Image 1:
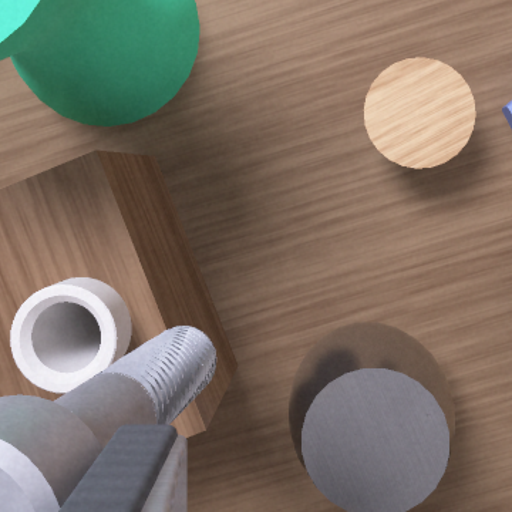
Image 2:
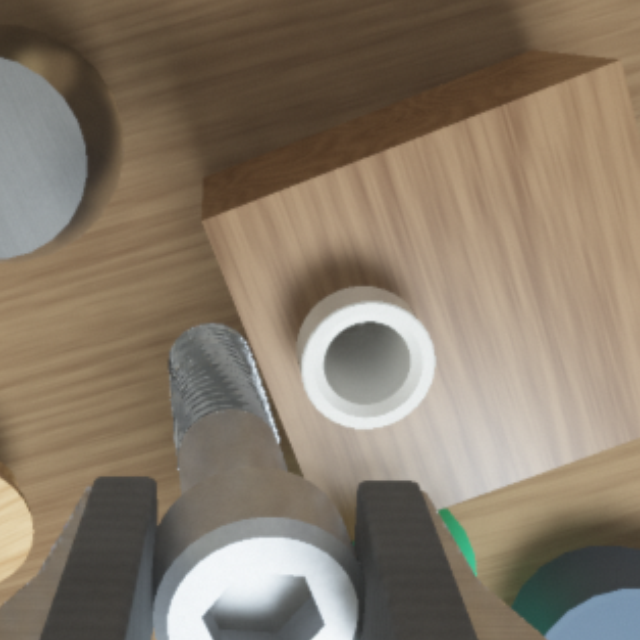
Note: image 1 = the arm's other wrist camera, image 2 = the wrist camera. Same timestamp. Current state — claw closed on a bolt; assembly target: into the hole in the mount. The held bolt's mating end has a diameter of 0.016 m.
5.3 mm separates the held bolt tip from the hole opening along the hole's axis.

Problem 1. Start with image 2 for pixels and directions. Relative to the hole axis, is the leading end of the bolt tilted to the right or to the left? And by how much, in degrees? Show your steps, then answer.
Leading end at (209, 361)
50 mm back along its center line: (235, 487)
If it were straight, that would be at (209, 477)
The difference has a component of 22.2 px to the right
At about 7.06 px/mm, that's 22.2 / 7.06 = 3.1 mm
Its tail end leans asin(3.1 / 50) = 4° that way, so its leading end points to the left
So: 4° left
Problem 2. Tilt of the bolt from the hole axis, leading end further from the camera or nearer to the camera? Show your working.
If it were straight, the bolt would be seen about 19° from end-on
It's seen about 21° from end-on
Its tail end leans 21 - 19 = 2° further from the camera, so its leading end points nearer to the camera
So: nearer
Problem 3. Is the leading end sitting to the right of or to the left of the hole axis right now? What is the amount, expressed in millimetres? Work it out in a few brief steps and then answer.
Leading end at (209, 361), hole at (368, 366)
Gap along the axis ≈ 5.3 mm
Pushed straight in, it lands at (209, 352)
Its miss has a component of 151.7 px to the left
Scale that way ≈ 5.14 px/mm
Offset = 151.7 / 5.14 = 29.5 mm
So: 29.5 mm left
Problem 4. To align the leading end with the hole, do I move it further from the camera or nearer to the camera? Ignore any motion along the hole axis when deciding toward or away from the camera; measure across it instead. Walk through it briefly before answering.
Image 2: leading end at (209, 361), hole at (368, 366)
Image 1: leading end at (184, 358), hole at (62, 339)
Let g be the gap along the axis, d the offset away from image 2's camera, and s the offset to the right in image 2
s ≈ -29.5 mm
In image 2 it looks -13.3 mm out along the axis: 0.36 g + 0.91 d + 0.19 s = -13.3
In image 1 it looks -20.2 mm out along the axis: 0.45 g - 0.26 d + 0.86 s = -20.2
Solving: g = 5.4 mm, d = -10.6 mm
So: further
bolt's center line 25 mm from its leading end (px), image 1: (145, 391)
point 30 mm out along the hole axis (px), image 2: (395, 426)
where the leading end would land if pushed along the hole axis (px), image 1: (190, 352)
